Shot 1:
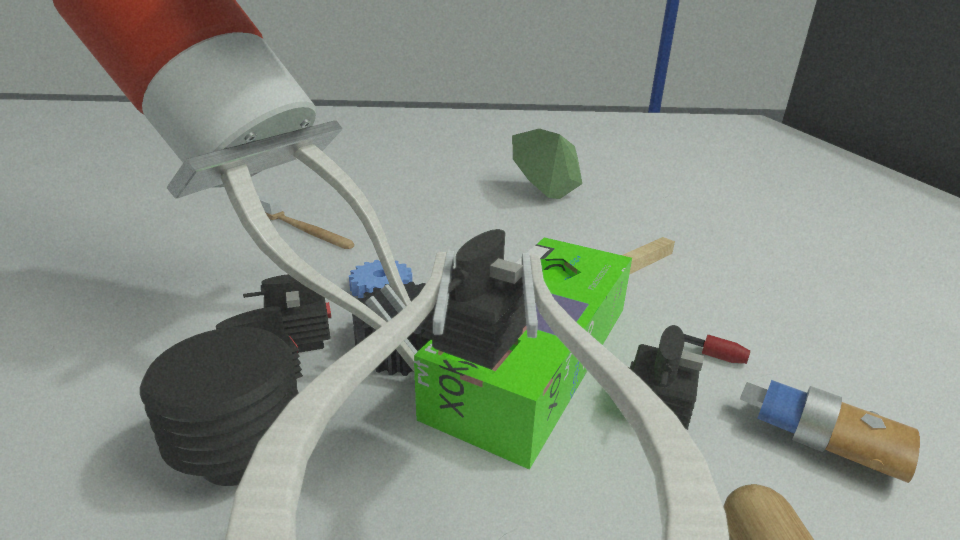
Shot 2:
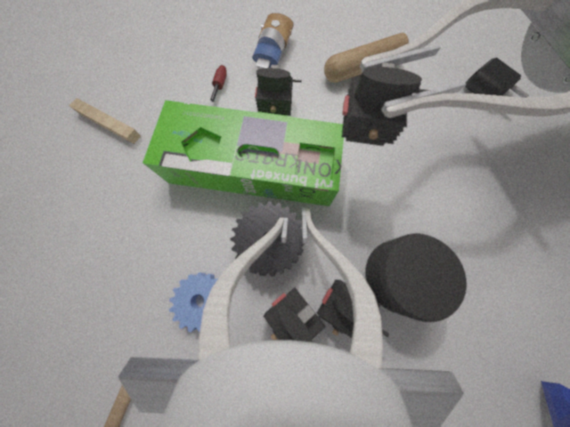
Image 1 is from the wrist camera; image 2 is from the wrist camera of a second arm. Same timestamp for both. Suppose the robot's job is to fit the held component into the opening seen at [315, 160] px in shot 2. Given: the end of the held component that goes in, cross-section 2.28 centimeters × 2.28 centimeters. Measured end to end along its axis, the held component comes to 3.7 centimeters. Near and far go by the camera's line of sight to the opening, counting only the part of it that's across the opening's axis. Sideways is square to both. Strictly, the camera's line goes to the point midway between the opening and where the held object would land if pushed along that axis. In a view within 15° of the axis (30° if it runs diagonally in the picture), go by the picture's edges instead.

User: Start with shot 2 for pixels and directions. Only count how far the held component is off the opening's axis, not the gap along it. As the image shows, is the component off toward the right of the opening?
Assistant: Yes
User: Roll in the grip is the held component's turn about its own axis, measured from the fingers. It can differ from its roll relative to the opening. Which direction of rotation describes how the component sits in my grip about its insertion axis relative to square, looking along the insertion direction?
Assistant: Clockwise
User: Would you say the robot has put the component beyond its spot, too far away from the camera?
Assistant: Yes
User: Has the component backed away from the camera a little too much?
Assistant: Yes
